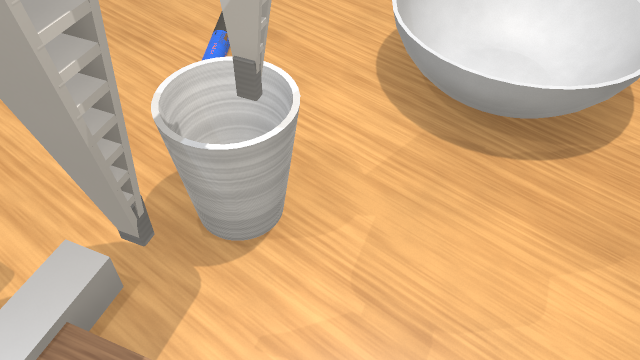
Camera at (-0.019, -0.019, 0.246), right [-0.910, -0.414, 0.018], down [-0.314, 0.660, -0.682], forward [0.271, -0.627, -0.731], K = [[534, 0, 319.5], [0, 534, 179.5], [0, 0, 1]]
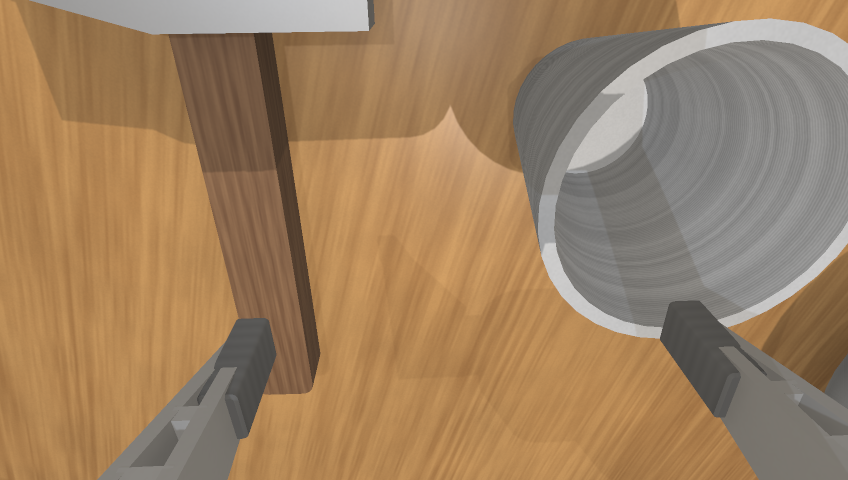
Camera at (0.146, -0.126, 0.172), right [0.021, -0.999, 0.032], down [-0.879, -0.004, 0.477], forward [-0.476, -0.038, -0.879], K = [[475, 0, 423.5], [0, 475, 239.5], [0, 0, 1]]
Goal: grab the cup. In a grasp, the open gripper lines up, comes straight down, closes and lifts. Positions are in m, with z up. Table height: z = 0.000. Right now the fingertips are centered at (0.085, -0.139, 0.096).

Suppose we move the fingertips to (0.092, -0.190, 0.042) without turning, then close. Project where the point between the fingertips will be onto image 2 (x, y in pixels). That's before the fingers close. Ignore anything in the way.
(620, 192)

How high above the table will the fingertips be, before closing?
0.042 m

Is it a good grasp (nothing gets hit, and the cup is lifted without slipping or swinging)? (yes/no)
yes

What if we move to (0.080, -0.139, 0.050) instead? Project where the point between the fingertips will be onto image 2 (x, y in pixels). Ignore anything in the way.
(450, 241)

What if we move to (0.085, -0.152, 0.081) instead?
(516, 286)

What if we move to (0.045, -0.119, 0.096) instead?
(376, 459)

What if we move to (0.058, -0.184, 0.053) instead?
(591, 306)

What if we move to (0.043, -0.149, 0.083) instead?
(488, 419)

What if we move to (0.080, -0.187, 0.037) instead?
(594, 220)
